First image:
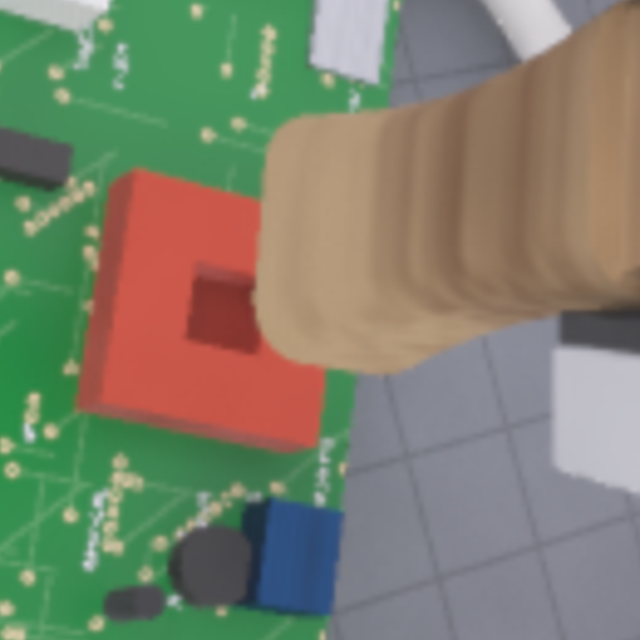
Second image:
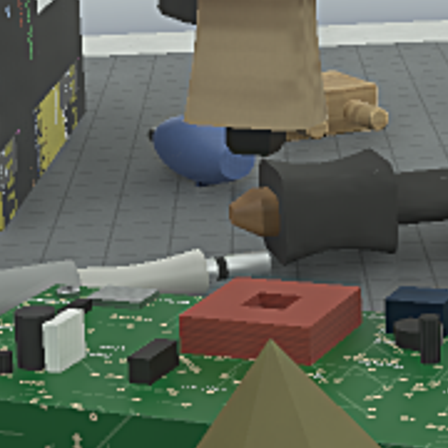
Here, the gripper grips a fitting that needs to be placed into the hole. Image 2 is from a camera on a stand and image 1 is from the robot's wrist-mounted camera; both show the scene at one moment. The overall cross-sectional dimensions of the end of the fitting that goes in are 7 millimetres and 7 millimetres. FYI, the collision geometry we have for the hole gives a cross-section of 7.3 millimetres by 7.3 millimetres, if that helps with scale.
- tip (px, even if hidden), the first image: (316, 254)
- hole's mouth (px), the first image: (227, 308)
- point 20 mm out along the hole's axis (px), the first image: (332, 270)
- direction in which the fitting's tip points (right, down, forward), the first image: [-0.56, 0.17, 0.81]
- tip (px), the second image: (256, 152)
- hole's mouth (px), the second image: (271, 301)
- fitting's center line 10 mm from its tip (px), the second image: (256, 85)
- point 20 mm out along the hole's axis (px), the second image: (265, 173)
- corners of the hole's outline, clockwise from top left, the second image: (239, 305), (259, 292), (302, 296), (284, 309)
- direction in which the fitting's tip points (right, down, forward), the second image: [-0.01, 0.98, 0.21]
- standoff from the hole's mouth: 24.0 mm
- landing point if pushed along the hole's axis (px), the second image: (263, 307)
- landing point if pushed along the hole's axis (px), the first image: (190, 301)
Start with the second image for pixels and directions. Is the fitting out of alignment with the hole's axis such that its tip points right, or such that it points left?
left
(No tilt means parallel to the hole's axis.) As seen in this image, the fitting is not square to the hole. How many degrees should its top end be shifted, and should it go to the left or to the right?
3 degrees, to the left
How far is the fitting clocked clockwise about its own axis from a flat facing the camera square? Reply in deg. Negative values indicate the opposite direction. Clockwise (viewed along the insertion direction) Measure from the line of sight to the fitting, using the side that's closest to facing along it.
20
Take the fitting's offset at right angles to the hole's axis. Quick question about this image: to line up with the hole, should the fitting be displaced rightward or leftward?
It should be displaced rightward.
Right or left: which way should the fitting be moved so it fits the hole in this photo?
right
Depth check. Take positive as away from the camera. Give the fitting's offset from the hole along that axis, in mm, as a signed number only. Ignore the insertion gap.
-3.4
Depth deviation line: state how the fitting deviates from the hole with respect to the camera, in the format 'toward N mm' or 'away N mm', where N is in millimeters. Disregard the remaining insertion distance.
toward 3.4 mm
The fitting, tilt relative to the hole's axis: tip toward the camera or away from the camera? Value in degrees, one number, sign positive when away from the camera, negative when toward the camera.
-3
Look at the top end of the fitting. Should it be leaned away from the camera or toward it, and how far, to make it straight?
Toward the camera, 3 degrees
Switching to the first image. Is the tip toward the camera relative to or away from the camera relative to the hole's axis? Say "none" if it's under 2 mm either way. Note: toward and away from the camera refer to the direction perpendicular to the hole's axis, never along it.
toward
